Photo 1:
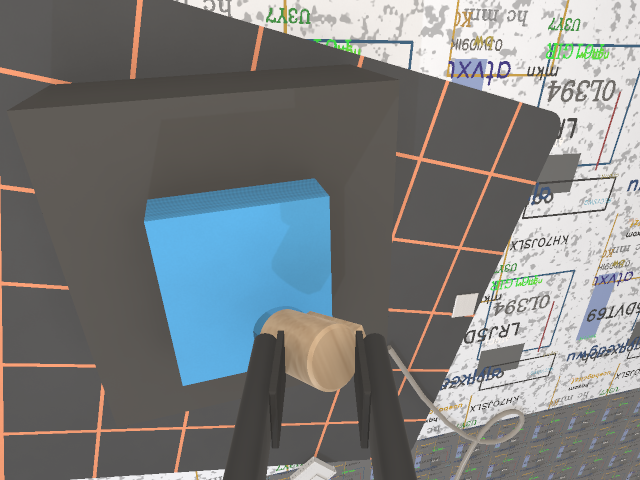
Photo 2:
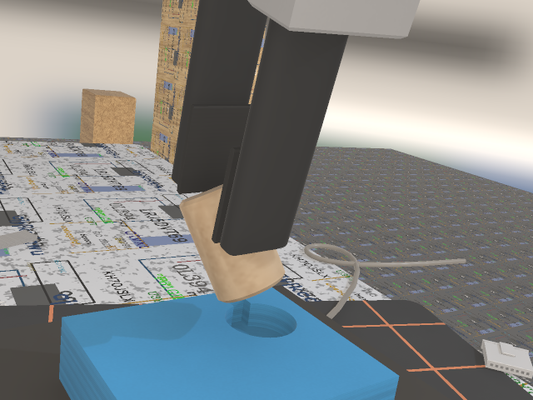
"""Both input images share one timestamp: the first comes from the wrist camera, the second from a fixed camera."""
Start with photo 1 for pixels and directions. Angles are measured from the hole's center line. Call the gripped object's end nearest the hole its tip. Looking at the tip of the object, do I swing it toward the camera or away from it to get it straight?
Toward
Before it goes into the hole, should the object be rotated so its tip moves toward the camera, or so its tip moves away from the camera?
It should be rotated so its tip moves toward the camera.
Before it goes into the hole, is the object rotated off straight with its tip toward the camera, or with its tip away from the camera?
It's rotated with its tip away from the camera.
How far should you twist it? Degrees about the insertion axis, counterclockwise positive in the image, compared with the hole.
-13
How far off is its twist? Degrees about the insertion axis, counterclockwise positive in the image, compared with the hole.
+13
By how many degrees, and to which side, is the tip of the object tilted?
26° to the left
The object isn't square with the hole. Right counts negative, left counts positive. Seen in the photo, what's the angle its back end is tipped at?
-26°
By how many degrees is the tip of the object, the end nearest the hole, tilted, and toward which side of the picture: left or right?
26° to the left
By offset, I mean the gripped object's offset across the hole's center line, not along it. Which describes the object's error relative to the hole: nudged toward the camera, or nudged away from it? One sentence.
It's nudged toward the camera.
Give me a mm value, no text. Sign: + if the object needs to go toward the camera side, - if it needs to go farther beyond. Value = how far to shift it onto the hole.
-6.5
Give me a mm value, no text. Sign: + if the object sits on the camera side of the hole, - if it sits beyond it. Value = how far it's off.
6.5
